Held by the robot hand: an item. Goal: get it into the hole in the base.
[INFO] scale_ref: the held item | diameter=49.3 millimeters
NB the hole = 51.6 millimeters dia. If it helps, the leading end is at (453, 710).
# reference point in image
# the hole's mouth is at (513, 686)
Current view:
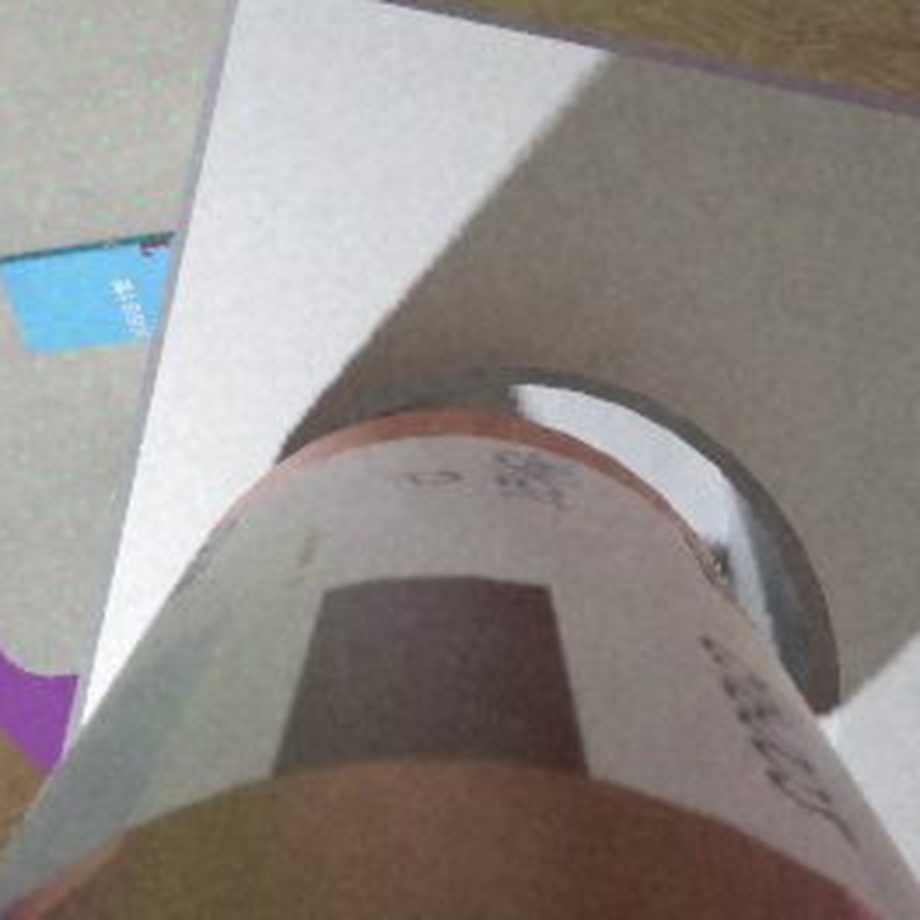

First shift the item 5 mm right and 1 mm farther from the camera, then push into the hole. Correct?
No. Swing the item's back end 4 degrees farther from the camera, pivoting on its leading end. Then make that move, and guide it straight in.
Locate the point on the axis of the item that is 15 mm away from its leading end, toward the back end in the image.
(453, 793)
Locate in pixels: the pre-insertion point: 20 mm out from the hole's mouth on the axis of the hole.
(525, 809)
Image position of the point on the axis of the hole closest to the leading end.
(517, 726)
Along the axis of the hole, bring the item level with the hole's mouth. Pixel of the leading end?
(453, 671)
